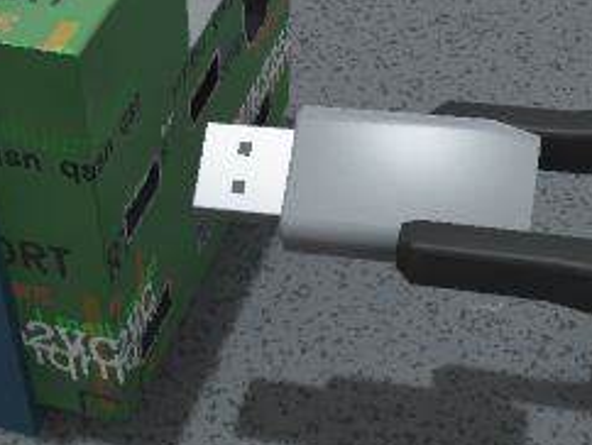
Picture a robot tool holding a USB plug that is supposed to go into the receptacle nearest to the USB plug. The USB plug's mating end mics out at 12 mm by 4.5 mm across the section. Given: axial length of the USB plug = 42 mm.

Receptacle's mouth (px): (142, 197)
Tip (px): (202, 170)
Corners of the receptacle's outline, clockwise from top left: (157, 155), (159, 183), (127, 240), (124, 212)
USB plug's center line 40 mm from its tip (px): (512, 198)
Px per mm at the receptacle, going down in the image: 7.2
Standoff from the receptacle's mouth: 9 mm
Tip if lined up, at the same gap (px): (204, 209)
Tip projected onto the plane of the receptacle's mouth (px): (138, 158)

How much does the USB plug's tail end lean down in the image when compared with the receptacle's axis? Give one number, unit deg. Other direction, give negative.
-5

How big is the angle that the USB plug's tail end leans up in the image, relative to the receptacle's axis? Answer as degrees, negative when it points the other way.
5

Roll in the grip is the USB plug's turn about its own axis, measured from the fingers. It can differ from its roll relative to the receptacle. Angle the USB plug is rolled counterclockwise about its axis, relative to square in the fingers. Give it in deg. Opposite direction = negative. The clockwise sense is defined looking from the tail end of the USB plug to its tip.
30

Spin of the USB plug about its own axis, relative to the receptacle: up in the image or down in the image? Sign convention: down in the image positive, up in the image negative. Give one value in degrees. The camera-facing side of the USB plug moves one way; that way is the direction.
30

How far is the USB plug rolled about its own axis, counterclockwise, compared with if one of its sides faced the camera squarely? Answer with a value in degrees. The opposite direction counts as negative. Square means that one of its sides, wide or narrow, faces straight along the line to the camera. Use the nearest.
-20

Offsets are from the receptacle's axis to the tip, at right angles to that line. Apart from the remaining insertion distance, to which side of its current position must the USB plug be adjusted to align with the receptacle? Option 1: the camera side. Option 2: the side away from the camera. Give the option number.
2

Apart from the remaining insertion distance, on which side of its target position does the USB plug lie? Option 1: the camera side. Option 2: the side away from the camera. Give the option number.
1

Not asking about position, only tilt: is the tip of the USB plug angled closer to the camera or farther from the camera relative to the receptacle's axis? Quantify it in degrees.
Closer, 4 degrees

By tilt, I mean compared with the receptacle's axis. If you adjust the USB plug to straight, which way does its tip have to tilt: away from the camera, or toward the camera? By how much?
Away from the camera, 4 degrees
